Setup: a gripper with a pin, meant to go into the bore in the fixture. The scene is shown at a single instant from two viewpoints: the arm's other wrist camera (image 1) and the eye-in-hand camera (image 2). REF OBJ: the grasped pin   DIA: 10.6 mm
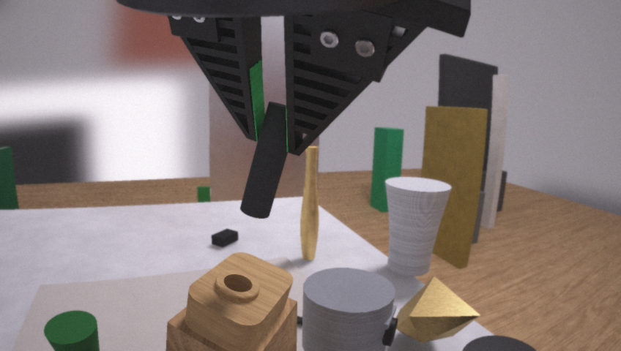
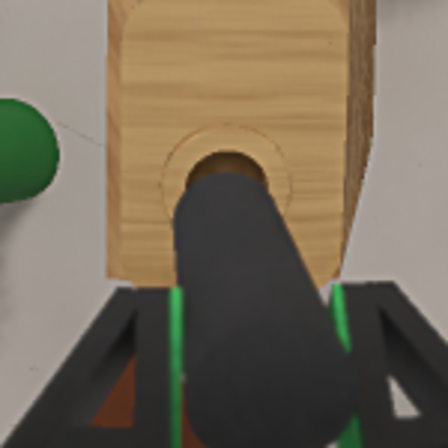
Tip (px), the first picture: [254, 211]
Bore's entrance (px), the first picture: [238, 282]
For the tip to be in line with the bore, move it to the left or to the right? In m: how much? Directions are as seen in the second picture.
0.0008 m right
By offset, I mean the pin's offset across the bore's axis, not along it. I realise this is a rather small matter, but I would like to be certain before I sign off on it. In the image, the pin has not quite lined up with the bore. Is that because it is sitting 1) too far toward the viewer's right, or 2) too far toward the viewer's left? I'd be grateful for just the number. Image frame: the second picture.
2
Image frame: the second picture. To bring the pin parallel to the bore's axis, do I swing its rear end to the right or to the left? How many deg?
1° left
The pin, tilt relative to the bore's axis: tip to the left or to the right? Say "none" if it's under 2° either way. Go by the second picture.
none
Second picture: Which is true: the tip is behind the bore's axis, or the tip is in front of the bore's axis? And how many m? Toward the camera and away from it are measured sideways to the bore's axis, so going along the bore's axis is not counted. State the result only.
0.0049 m in front
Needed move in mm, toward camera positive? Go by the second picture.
-4.9 mm
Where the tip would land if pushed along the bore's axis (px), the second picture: [213, 156]
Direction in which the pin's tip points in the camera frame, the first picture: [-0.29, 0.92, 0.26]
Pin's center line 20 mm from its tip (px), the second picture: [245, 295]
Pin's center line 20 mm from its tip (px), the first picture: [269, 157]
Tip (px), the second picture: [225, 223]
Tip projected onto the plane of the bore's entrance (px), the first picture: [239, 275]
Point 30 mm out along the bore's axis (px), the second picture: [244, 272]
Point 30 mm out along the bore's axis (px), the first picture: [254, 212]
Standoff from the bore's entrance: 0.0281 m
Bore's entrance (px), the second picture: [226, 190]
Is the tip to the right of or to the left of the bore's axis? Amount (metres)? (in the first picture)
0.0000 m
